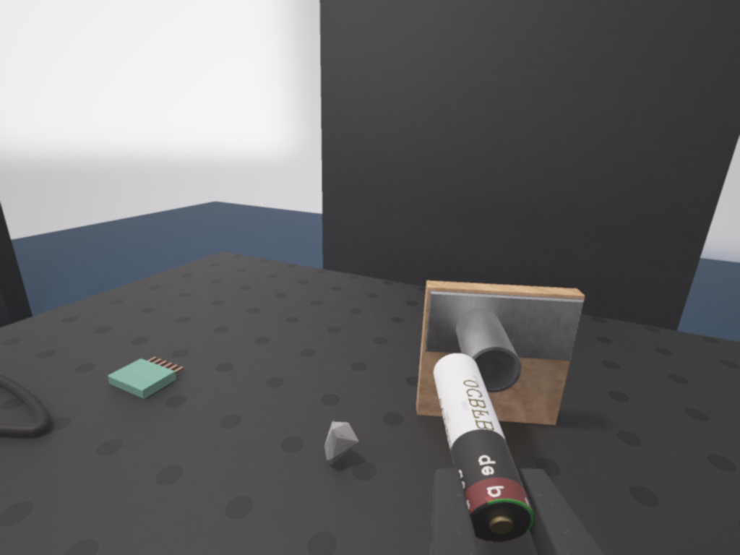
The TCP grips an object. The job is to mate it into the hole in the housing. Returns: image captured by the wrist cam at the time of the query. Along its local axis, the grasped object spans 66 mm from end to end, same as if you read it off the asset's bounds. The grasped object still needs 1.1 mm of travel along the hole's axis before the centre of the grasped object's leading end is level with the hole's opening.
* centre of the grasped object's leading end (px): [455, 370]
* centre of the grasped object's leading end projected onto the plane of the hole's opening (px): [455, 369]
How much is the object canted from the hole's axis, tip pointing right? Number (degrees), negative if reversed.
-2
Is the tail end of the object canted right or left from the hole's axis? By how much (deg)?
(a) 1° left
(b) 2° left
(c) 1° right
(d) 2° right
d
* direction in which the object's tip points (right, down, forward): [0.00, -0.42, 0.91]
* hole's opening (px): [494, 370]
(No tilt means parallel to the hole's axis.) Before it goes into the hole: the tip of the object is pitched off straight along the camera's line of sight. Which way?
Toward the lens
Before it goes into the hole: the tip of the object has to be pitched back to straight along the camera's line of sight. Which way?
Away from the lens
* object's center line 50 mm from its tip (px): [486, 474]
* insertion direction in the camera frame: [0.08, -0.34, 0.94]
